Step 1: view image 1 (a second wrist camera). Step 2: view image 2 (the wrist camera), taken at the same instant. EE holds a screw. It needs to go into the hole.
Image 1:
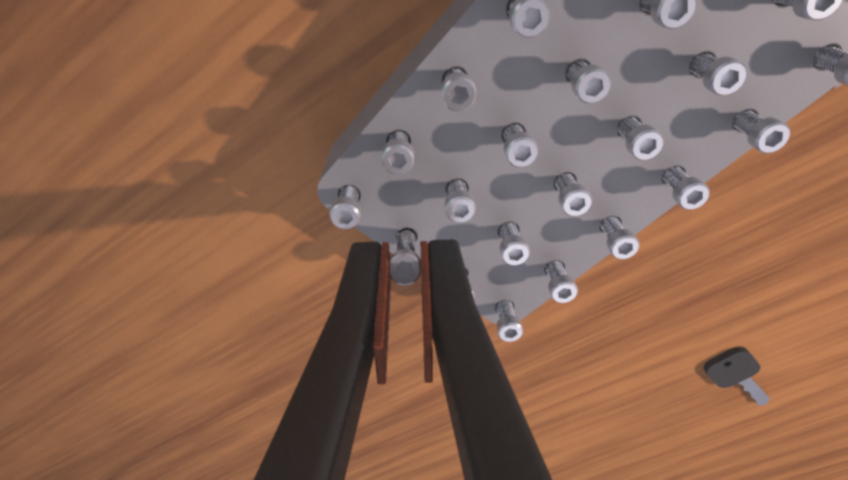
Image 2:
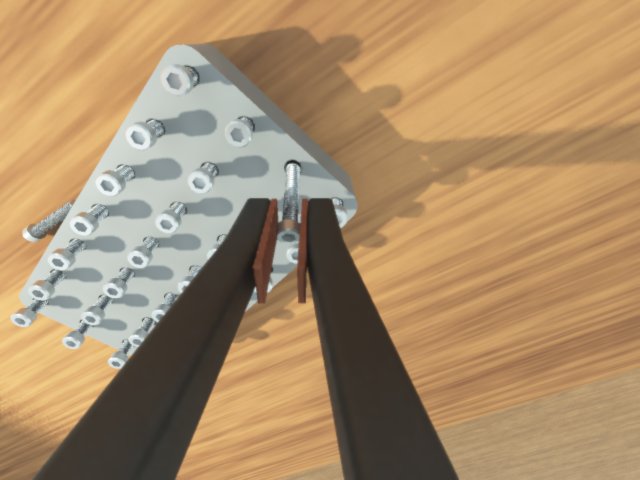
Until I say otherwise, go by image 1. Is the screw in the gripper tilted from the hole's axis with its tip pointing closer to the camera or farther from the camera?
Farther
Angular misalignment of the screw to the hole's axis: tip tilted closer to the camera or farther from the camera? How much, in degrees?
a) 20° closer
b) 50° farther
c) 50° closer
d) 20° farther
d
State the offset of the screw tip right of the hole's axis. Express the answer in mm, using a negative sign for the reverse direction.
-0.1
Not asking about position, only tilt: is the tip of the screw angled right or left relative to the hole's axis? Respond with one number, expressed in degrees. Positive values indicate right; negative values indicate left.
1
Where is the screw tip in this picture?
(406, 238)
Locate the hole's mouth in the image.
(406, 236)
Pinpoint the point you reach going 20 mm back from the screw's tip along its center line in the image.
(405, 253)
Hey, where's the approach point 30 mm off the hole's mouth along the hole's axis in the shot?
(406, 292)
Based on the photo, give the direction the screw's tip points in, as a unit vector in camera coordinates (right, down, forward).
[-0.02, -0.24, 0.97]
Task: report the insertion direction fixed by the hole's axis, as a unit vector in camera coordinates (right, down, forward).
[-0.02, -0.56, 0.83]
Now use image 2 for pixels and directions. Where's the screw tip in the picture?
(293, 168)
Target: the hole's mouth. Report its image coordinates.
(293, 168)
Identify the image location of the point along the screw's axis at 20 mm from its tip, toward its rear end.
(291, 203)
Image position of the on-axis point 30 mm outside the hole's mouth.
(288, 198)
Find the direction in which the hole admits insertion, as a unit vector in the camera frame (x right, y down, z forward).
[-0.02, -0.54, 0.84]
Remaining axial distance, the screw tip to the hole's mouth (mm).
1.1 mm
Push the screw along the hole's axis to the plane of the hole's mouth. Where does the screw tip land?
(293, 167)
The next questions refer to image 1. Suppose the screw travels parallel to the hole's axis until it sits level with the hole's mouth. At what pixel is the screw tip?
(406, 236)
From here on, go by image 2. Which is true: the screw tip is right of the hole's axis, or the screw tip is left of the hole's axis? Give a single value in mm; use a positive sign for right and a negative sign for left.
0.1
